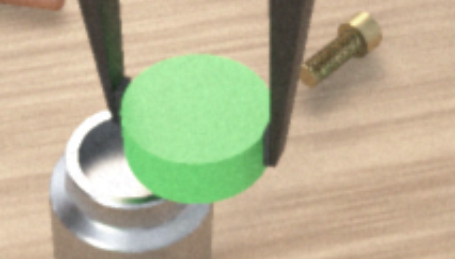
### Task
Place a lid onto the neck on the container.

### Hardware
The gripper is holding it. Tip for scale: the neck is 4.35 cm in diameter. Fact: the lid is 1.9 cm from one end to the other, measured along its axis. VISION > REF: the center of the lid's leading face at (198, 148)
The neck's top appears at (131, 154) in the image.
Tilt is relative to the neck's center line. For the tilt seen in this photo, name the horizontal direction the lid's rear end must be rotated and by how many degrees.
Right, 3°
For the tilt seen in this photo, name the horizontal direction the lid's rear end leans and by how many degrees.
Left, 3°
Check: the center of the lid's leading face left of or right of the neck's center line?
Right
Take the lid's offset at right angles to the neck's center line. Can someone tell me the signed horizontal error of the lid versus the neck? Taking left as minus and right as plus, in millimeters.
+22 mm
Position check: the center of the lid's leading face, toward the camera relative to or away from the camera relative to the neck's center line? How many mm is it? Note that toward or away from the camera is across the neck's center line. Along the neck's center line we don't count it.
2 mm toward
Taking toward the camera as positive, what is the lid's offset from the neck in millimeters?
2 mm
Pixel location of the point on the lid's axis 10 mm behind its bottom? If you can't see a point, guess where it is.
(197, 126)
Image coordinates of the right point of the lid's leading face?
(271, 147)
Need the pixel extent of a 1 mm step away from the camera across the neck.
2.3
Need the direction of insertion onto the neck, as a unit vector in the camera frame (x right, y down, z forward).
[-0.04, 0.58, 0.81]
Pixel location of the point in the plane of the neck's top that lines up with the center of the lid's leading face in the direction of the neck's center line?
(198, 159)
